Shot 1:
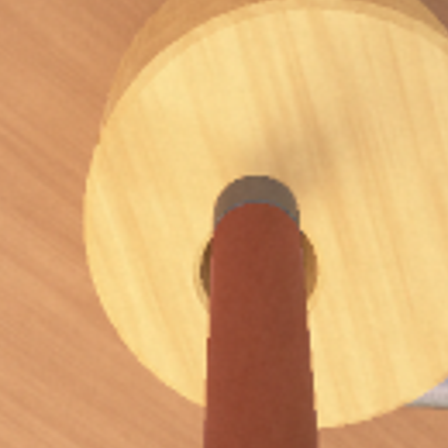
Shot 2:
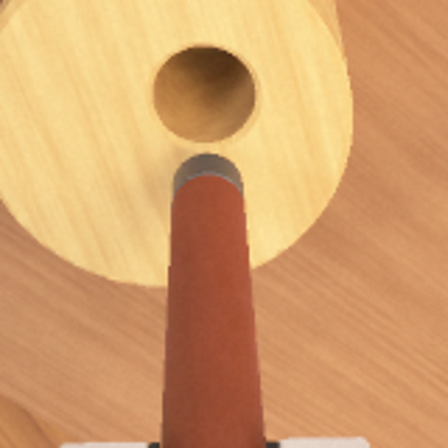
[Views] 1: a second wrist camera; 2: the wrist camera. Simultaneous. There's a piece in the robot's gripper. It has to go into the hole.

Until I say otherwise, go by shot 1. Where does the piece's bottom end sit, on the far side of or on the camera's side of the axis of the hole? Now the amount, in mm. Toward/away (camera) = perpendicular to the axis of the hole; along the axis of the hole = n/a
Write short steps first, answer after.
Shot 1: leading end at [256, 212], hole at [259, 273]
Shot 2: leading end at [207, 184], hole at [203, 98]
Let g be the gap along the axis, d the offset away from shot 1's camera, and s the offset to the right in shot 1
s ≈ 0.4 mm
In shot 1 it looks -7.1 mm out along the axis: 0.34 g + 0.94 d = -7.1
In shot 2 it looks 11.8 mm out along the axis: 0.42 g - 0.9 d + 0.14 s = 11.8
Solving: g = 6.6 mm, d = -10.0 mm
Answer: camera's side, 10.0 mm
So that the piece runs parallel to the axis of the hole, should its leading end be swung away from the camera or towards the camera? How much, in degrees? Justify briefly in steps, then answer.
If it were straight, the piece would be seen about 17° from end-on
It's seen about 23° from end-on
Its rear end leans 23 - 17 = 6° away from the camera, so its leading end points towards the camera
Answer: away, 6 degrees
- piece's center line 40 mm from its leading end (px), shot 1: [259, 383]
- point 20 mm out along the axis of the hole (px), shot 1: [266, 333]
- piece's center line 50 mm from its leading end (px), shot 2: [211, 366]
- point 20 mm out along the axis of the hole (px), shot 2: [200, 165]
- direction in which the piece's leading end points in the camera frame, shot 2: [0.00, -0.54, 0.84]
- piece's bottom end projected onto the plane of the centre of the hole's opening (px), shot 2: [208, 161]
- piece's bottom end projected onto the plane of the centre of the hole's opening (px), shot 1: [254, 195]
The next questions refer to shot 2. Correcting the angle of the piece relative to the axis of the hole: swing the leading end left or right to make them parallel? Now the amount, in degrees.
right, 1 degree
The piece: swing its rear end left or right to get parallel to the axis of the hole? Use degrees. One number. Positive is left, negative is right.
+1
